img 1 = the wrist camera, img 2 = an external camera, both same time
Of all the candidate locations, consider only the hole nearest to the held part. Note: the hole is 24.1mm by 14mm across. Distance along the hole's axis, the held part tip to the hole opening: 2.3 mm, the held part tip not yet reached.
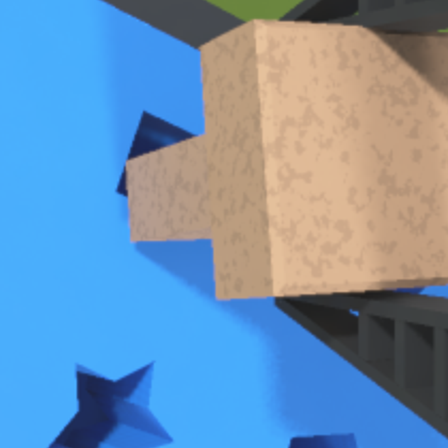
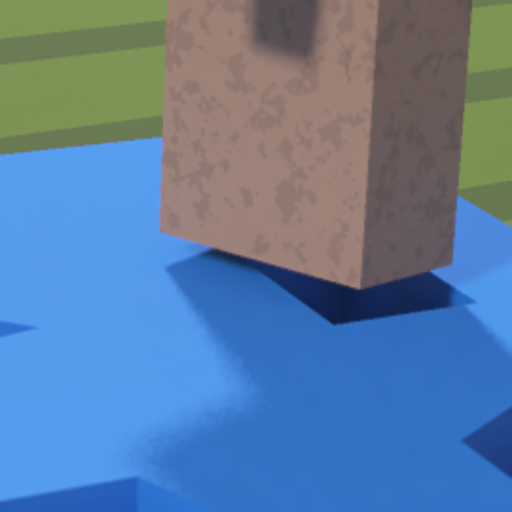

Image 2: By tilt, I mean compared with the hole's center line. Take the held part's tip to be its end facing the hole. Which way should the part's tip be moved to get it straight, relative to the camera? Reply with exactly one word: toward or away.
away
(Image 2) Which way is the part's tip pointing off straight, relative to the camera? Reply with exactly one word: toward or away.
toward
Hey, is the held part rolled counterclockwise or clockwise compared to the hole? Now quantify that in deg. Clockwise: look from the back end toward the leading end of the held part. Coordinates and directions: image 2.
22° counterclockwise
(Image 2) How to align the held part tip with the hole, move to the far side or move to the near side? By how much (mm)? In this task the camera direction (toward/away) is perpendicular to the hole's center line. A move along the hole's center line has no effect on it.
1.9 mm to the far side
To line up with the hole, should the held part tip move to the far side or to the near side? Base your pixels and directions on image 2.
Far side
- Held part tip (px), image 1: [193, 200]
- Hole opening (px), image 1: [192, 179]
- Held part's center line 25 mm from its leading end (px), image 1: [274, 180]
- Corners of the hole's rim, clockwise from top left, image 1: [143, 110], [263, 167], [239, 245], [115, 192]
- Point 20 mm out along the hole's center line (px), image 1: [259, 173]
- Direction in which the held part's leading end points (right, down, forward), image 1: [-0.45, 0.13, 0.88]
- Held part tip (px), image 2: [304, 248]
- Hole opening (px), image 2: [339, 267]
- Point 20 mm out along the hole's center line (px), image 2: [348, 43]
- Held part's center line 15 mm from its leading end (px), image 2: [314, 75]
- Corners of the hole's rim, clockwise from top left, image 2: [208, 234], [345, 215], [478, 302], [333, 325]
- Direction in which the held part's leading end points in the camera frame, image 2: [-0.08, 0.94, 0.32]
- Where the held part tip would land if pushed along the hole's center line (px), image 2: [303, 273]
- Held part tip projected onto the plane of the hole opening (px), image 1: [186, 200]
